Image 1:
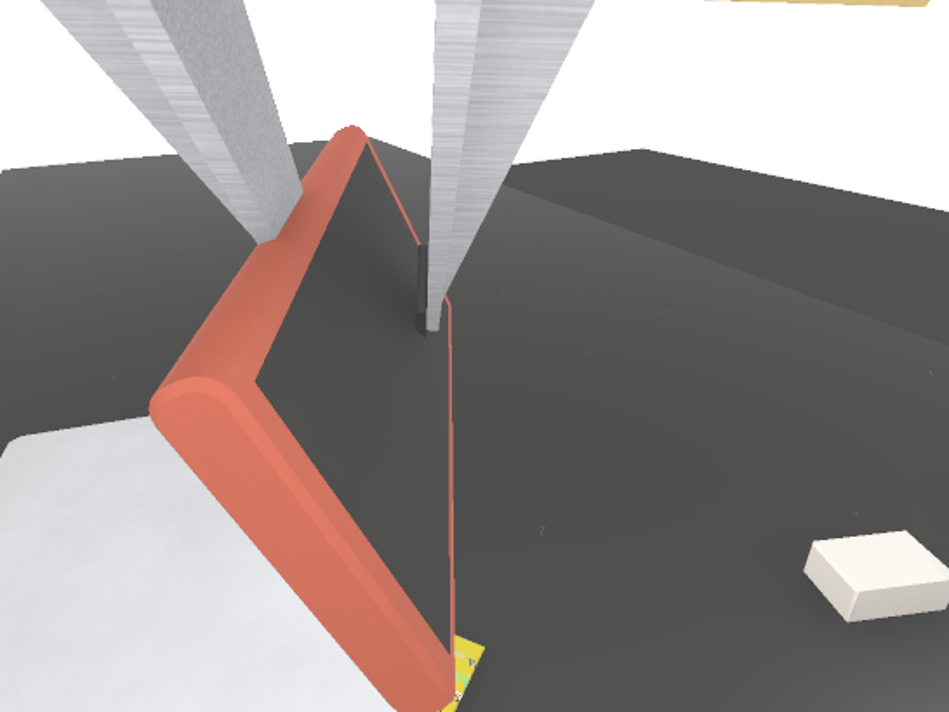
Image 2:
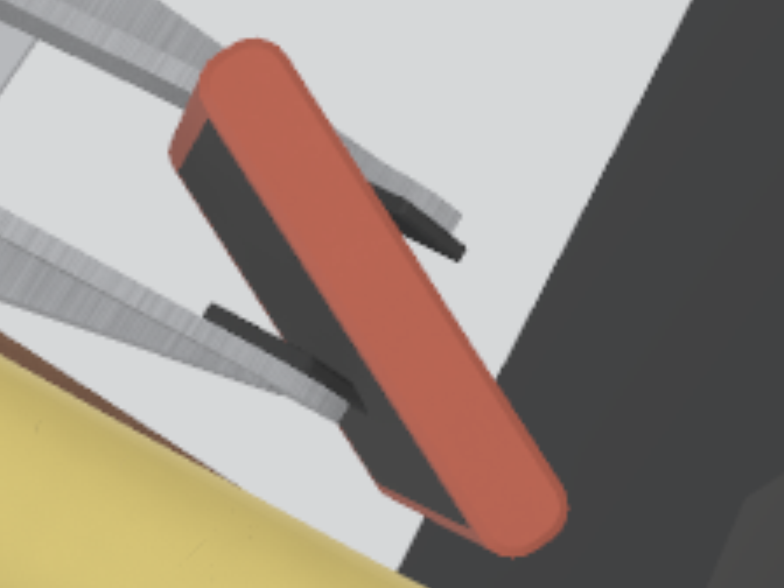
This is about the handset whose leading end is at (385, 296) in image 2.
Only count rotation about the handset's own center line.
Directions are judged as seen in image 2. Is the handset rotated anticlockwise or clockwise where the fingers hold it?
clockwise
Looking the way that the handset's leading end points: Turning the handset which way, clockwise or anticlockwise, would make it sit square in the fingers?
clockwise
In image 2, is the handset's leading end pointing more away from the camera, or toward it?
toward
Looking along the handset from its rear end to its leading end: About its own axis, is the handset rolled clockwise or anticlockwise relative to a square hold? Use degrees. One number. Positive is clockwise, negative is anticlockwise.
-26.1
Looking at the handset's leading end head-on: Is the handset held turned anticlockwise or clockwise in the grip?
clockwise
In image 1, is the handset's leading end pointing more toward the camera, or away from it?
away
